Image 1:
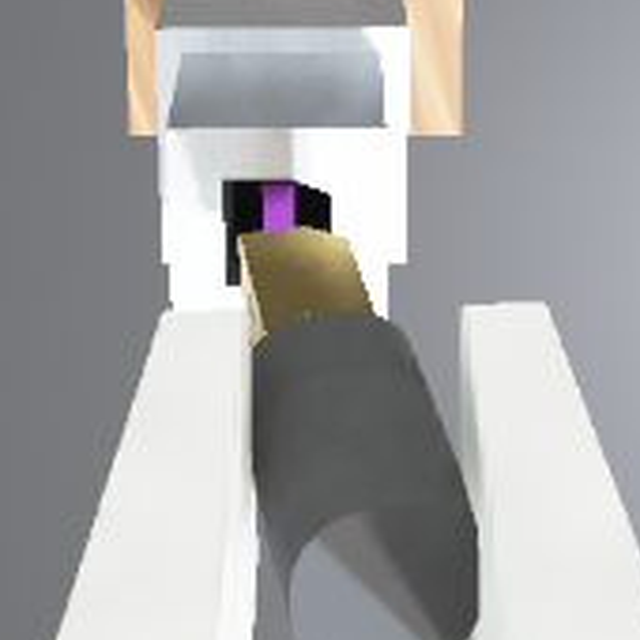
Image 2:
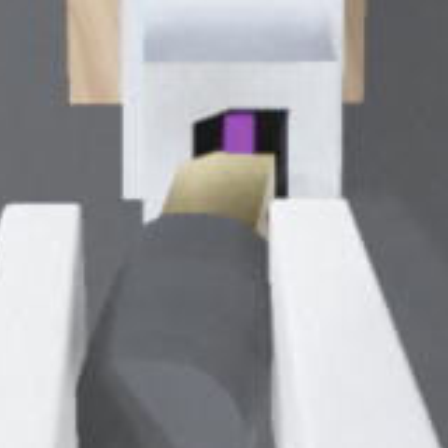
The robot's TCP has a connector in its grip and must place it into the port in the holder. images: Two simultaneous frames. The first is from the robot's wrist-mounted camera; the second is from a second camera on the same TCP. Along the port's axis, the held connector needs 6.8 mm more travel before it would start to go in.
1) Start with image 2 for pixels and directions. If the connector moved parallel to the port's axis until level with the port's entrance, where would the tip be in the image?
(223, 161)
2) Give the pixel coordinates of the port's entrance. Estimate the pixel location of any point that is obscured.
(240, 157)
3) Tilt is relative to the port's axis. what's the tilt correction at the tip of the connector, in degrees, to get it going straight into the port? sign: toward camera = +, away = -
+2°
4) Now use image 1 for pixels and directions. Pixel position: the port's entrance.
(278, 232)
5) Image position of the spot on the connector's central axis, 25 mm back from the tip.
(370, 528)
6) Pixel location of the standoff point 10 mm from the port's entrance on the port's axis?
(273, 309)
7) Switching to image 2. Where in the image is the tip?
(227, 201)
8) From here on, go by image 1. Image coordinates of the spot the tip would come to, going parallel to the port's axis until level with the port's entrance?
(297, 228)
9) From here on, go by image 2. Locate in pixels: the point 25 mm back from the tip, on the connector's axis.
(170, 393)
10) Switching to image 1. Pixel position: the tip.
(295, 279)
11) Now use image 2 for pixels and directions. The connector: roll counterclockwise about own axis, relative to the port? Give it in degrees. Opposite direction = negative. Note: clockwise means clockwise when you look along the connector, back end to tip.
1
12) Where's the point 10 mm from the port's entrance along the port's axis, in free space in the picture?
(247, 218)
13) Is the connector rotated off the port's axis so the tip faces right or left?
Right
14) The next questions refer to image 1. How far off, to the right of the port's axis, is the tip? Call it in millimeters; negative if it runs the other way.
1.3
